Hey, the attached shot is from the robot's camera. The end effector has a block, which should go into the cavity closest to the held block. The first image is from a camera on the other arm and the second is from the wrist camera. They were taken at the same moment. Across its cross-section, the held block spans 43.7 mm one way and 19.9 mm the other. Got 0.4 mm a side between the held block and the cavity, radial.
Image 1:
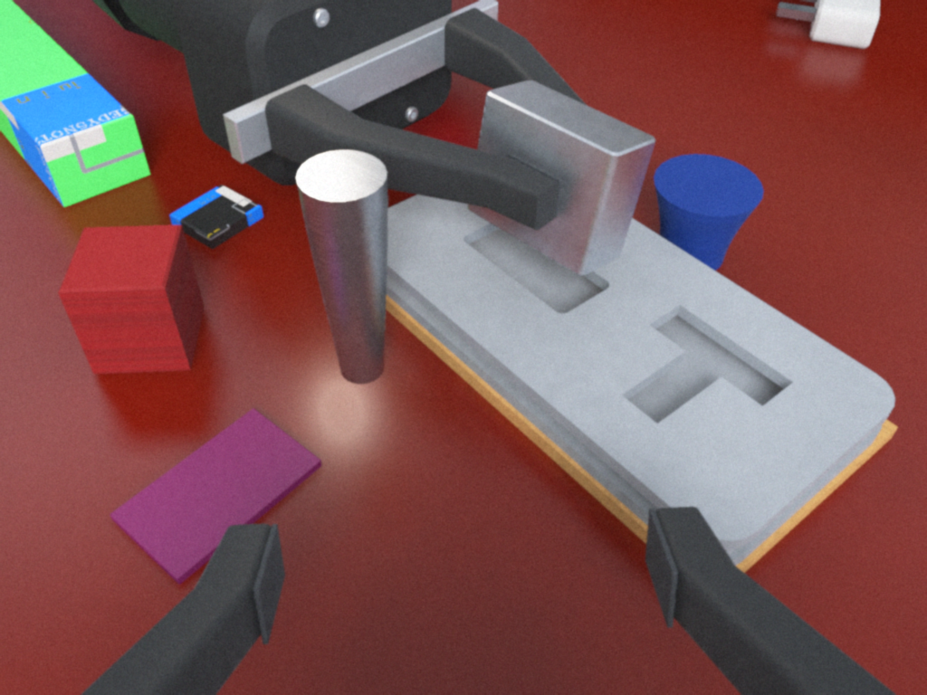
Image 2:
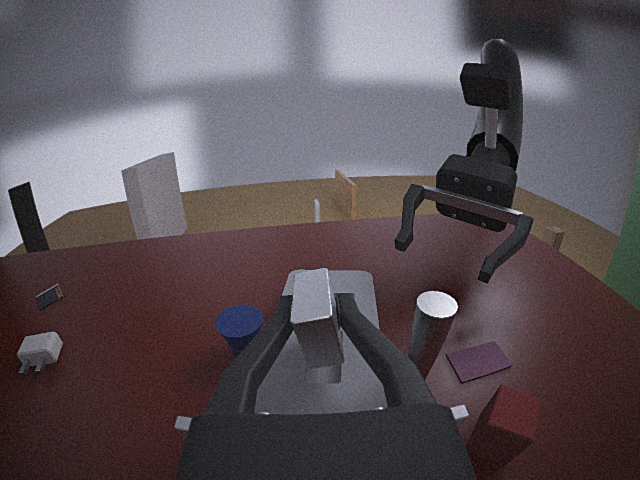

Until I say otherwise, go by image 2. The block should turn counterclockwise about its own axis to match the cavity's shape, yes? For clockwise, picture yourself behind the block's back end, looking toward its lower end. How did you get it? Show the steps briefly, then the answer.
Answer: Across its lower end, its midline runs from (309, 341) to (340, 335)
Matched to the cavity, that would run from (309, 340) to (340, 337)
So it's rolled about 7° counterclockwise
Final answer: no
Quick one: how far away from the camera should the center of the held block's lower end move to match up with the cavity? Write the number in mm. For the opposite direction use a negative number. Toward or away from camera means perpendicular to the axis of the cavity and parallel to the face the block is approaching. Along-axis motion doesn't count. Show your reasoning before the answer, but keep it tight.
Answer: Image 2: lower end at (325, 338), cavity at (325, 354)
Image 1: lower end at (542, 232), cavity at (534, 261)
Let g be the gap along the axis, d the offset away from image 2's camera, and s the offset to the right in image 2
s ≈ 0.1 mm
In image 2 it looks 9.3 mm out along the axis: 0.66 g + 0.75 d = 9.3
In image 1 it looks 8.4 mm out along the axis: 0.77 g - 0.4 d - 0.5 s = 8.4
Solving: g = 12.0 mm, d = 1.9 mm
Final answer: -1.9
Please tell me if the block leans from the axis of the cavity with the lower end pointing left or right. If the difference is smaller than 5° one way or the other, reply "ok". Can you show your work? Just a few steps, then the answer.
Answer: Lower end at (325, 338)
30 mm back along its center line: (313, 300)
If it were straight, that would be at (324, 299)
The difference has a component of 11.0 px left
At about 1.89 px/mm, that's 11.0 / 1.89 = 5.8 mm
Its back end leans asin(5.8 / 30) = 11° that way, so its lower end points right
Final answer: right
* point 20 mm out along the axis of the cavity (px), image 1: (539, 206)
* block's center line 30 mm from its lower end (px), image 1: (565, 135)
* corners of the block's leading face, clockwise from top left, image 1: (466, 209), (507, 193), (620, 256), (581, 276)
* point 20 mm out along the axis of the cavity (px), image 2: (324, 331)
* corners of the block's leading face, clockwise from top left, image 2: (309, 318), (337, 313), (344, 363), (309, 368)
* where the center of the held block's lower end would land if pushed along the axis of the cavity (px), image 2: (325, 351)
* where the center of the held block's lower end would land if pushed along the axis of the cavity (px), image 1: (539, 264)
